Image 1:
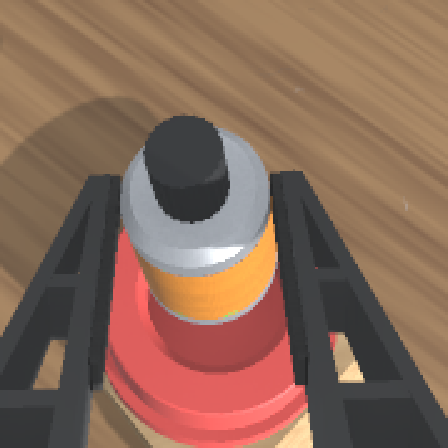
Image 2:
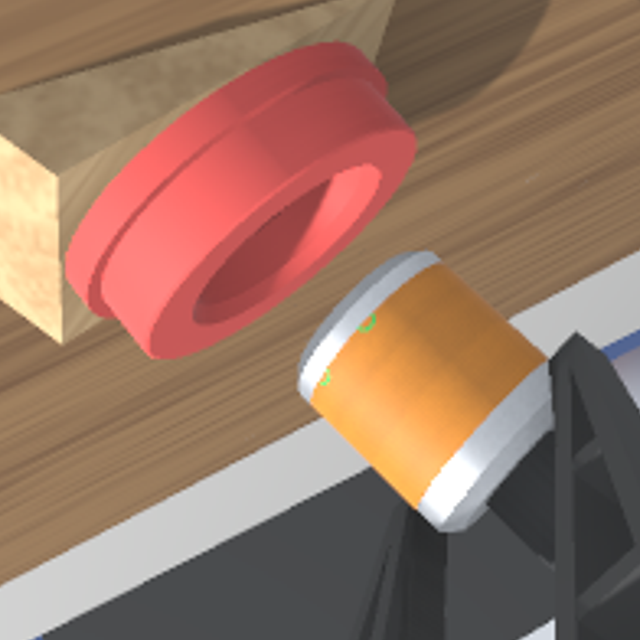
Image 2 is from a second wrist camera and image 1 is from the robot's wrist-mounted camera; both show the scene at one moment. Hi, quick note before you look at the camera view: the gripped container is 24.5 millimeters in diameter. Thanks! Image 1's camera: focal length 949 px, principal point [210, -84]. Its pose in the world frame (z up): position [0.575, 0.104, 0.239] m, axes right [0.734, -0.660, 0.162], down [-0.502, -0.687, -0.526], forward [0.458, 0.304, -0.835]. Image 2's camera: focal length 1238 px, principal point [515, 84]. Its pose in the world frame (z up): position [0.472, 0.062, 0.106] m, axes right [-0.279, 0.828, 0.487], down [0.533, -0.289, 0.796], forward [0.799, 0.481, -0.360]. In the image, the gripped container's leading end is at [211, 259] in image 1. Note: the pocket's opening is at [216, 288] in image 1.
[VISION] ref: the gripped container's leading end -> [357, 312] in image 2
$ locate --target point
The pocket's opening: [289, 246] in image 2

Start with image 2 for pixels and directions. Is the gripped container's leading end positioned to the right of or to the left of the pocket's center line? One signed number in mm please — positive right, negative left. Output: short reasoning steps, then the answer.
Leading end at [357, 312], pocket at [289, 246]
Gap along the axis ≈ 12.7 mm
Pushed straight in, it lands at [296, 240]
Its miss has a component of 9.0 px right
Scale that way ≈ 7.71 px/mm
Offset = 9.0 / 7.71 = 1.2 mm
Answer: 1.2

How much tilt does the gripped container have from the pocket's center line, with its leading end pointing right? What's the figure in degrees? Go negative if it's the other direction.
-6

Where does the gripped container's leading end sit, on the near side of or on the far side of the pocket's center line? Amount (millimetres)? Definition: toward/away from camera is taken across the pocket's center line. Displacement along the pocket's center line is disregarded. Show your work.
Image 2: leading end at [357, 312], pocket at [289, 246]
Image 1: leading end at [211, 259], pocket at [216, 288]
Let g be the gap along the axis, d the offset away from image 2's camera, and s the offset to the right in image 2
s ≈ 1.2 mm
In image 2 it looks 12.3 mm out along the axis: 0.97 g + 0.26 d = 12.3
In image 1 it looks 4.9 mm out along the axis: 0.36 g + 0.86 d + 0.38 s = 4.9
Solving: g = 12.7 mm, d = -0.2 mm
Answer: 0.2 mm to the near side

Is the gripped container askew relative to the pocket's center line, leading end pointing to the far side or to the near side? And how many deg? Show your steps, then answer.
If it were straight, the gripped container would be seen about 79° from end-on
It's seen about 77° from end-on
Its tail end leans 79 - 77 = 2° to the near side, so its leading end points to the far side
Answer: 2° to the far side
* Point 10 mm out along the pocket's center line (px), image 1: [216, 267]
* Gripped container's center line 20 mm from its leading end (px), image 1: [198, 210]
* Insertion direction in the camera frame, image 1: [0.00, 0.67, 0.74]
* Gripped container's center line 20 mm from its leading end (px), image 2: [468, 418]
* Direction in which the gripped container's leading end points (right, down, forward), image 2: [-0.74, -0.63, 0.26]
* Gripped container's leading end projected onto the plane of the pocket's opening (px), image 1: [210, 286]
